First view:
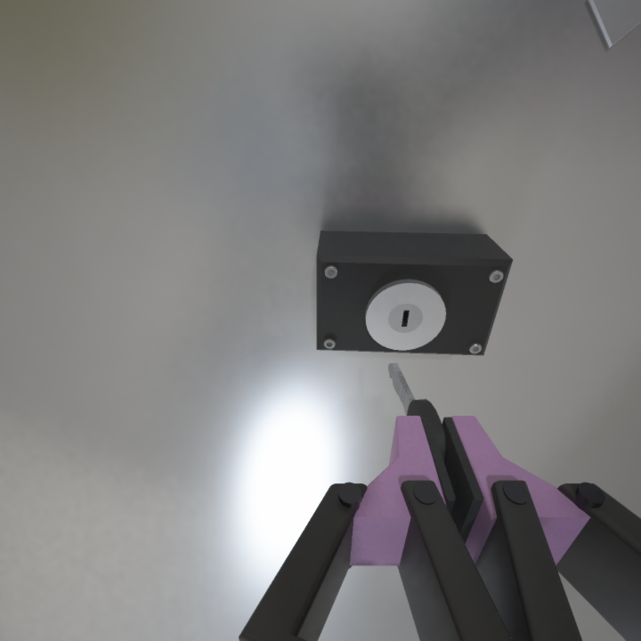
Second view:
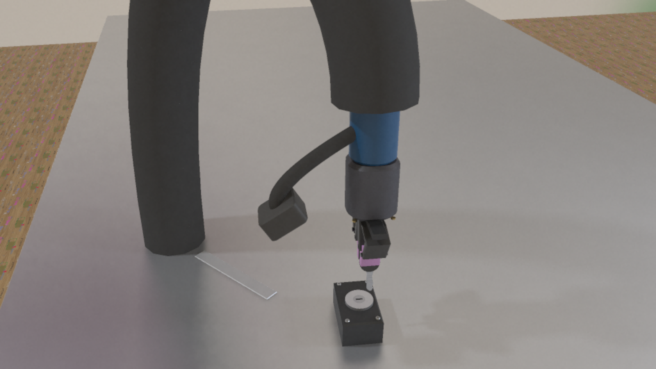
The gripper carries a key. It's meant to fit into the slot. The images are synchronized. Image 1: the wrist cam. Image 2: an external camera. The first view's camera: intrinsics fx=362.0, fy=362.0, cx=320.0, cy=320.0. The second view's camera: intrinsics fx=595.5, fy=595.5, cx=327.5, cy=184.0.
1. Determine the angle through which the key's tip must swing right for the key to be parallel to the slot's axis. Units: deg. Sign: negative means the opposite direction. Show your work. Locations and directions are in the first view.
Tip at [390, 365]
20 mm back along its center line: [409, 405]
If it were straight, that would be at [398, 406]
The difference has a component of 11.1 px right
At about 3.28 px/mm, that's 11.1 / 3.28 = 3.4 mm
Its tail end leans asin(3.4 / 20) = 10° that way, so its tip points left
=> 10
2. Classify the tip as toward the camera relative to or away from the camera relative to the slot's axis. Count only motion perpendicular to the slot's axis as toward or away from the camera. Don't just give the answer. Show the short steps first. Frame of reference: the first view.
The first view: tip at [390, 365], slot at [405, 318]
The second view: tip at [370, 290], slot at [359, 299]
Let g be the gap along the axis, d the offset away from the first view's camera, and s the offset to the right in the first view
s ≈ -8.9 mm
In the first view it looks 14.9 mm out along the axis: 0.54 g + 0.84 d + 0.05 s = 14.9
In the second view it looks 10.9 mm across the axis (right is positive): 0.88 d - 0.48 s = 10.9
Solving: g = 16.7 mm, d = 7.5 mm
=> Away
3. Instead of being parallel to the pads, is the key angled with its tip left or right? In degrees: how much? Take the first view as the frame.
Left, 7 degrees
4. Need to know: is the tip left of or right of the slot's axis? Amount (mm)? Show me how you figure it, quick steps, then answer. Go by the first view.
Tip at [390, 365], slot at [405, 318]
Gap along the axis ≈ 16.6 mm
Pushed straight in, it lands at [386, 339]
Its miss has a component of 23.4 px left
Scale that way ≈ 2.62 px/mm
Offset = 23.4 / 2.62 = 8.9 mm
=> Left, 8.9 mm
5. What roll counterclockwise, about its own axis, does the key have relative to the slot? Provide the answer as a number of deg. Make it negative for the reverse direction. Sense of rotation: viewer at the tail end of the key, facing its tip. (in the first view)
0
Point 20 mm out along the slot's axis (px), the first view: [414, 349]
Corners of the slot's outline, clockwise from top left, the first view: [403, 310], [409, 310], [406, 326], [401, 326]
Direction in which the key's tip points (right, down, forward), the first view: [-0.12, -0.51, 0.85]
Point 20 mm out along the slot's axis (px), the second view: [359, 284]
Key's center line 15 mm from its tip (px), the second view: [369, 277]
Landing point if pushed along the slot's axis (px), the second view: [369, 302]
